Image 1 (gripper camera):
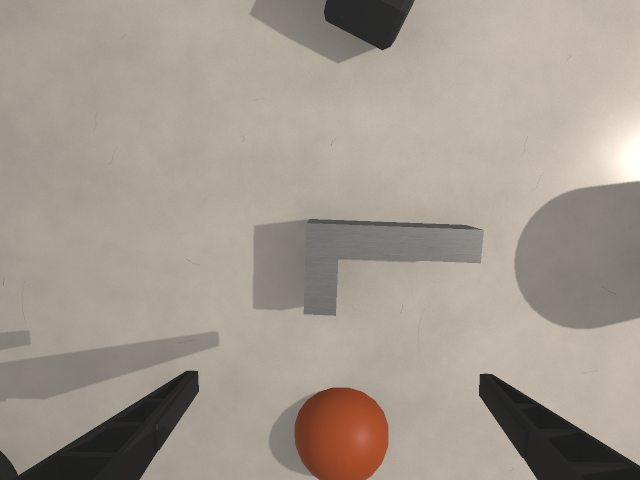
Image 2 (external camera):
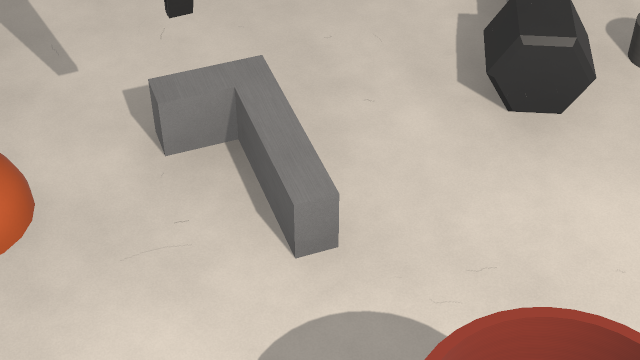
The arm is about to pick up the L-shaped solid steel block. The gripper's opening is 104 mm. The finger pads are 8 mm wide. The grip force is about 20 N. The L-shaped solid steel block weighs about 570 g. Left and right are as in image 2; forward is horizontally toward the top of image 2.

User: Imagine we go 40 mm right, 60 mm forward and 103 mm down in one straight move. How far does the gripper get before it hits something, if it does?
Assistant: About 96 mm
